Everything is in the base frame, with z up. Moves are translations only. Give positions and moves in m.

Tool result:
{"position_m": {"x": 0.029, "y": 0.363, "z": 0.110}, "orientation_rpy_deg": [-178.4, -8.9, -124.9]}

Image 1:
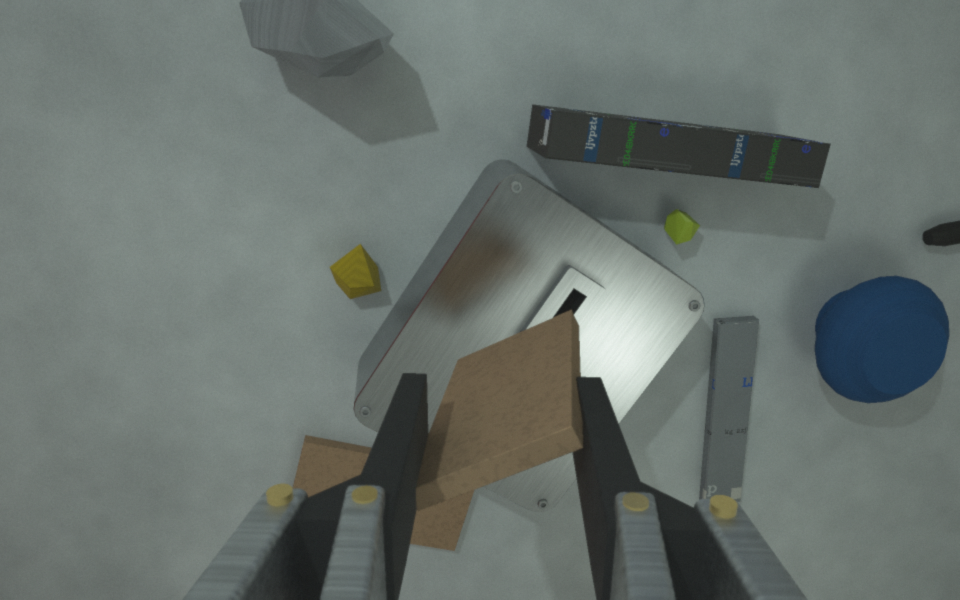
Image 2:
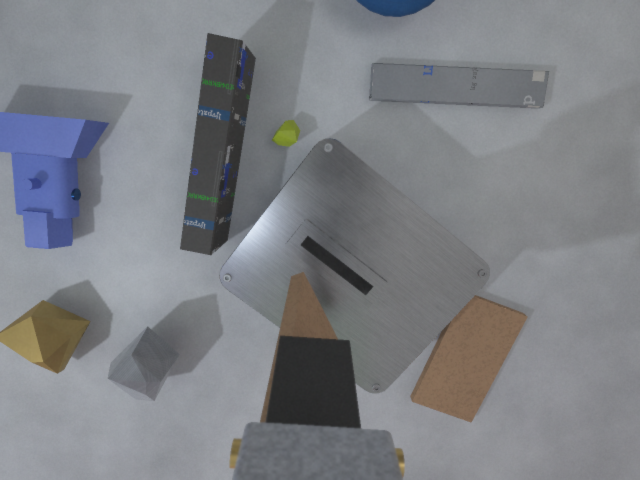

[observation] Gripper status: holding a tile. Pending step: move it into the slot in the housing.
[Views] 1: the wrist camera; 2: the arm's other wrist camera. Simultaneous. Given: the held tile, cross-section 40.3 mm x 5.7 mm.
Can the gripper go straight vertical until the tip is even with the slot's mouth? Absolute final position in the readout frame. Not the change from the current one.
{"x": 0.029, "y": 0.363, "z": 0.088}

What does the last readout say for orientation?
[-178.4, -8.9, -124.9]

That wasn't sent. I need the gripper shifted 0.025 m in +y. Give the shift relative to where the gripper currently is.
{"x": 0.000, "y": 0.025, "z": 0.000}
